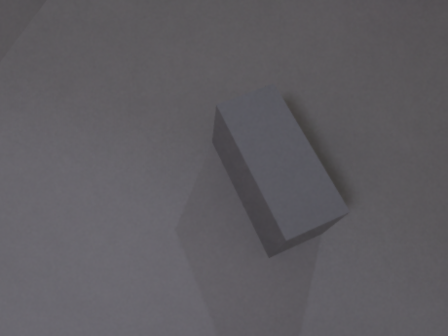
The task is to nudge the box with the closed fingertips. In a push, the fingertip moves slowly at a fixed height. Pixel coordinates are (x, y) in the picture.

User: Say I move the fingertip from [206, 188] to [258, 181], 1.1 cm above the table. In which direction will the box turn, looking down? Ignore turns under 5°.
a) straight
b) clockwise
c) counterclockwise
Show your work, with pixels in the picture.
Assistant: In the picture, it goes mostly right.
The center of mass is at [271, 172]. Projected to the push's height, it's at [267, 178].
The push's line passes through the center of mass.
Pushing right, through the center of mass, slides it with almost no turn.
Answer: a
